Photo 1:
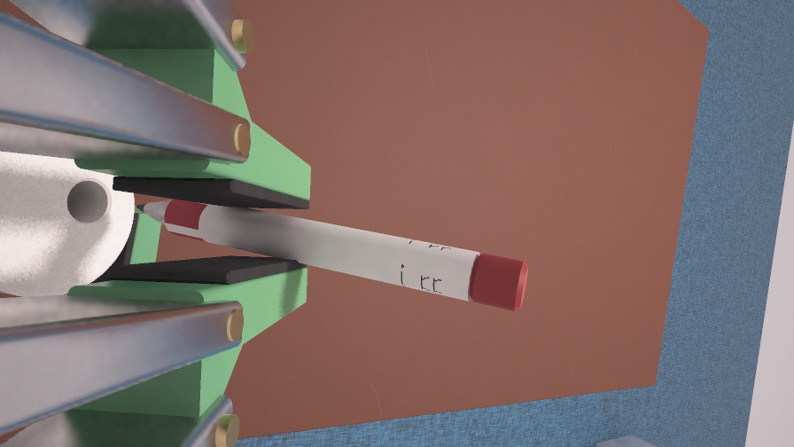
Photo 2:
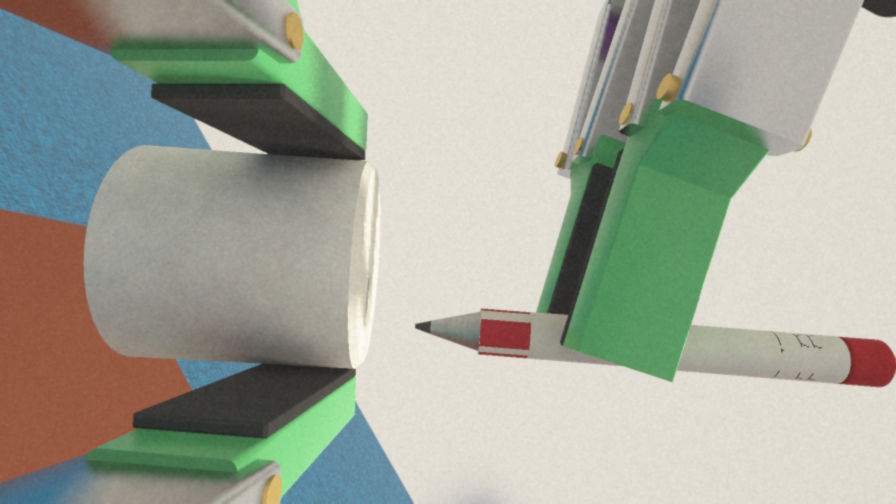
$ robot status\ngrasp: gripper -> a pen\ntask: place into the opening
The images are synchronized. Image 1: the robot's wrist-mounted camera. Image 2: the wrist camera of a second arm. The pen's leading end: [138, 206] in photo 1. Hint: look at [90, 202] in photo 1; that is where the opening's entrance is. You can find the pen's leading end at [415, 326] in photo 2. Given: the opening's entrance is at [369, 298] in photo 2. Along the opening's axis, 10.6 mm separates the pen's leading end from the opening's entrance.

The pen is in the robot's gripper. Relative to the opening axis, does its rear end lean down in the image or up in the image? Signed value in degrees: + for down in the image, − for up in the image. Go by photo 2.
1
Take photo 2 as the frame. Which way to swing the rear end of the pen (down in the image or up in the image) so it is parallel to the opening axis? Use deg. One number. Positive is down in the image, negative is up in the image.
-1
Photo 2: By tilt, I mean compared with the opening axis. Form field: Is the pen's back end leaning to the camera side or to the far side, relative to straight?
The back end leans 5° to the camera side.
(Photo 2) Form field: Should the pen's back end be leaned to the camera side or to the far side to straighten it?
The back end should be leaned 5° to the far side.
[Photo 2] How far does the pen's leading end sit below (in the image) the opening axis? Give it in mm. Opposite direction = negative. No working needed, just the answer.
5
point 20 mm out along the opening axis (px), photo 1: [147, 207]
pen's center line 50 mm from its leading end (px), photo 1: [300, 240]
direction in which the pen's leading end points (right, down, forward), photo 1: [-0.93, -0.17, 0.33]
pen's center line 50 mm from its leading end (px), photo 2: [642, 344]
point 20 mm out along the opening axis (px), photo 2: [458, 303]
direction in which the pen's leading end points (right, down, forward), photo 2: [-1.00, -0.08, 0.04]
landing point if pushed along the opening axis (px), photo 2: [367, 323]
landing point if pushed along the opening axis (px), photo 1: [109, 203]
